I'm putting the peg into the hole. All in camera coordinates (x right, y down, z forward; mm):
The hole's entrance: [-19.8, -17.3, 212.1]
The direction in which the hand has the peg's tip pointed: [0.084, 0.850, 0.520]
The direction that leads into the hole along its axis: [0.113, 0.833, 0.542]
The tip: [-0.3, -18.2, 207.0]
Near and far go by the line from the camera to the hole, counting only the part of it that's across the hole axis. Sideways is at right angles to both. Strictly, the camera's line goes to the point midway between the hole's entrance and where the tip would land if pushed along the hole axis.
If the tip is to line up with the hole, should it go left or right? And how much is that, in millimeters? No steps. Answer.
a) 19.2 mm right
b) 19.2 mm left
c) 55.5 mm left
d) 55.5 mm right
b
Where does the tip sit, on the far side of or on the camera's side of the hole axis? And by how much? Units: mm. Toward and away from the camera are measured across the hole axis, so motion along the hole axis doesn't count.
camera's side, 6.0 mm
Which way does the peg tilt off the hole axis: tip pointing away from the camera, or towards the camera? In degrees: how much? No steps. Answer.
towards, 1°
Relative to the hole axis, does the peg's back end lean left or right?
right
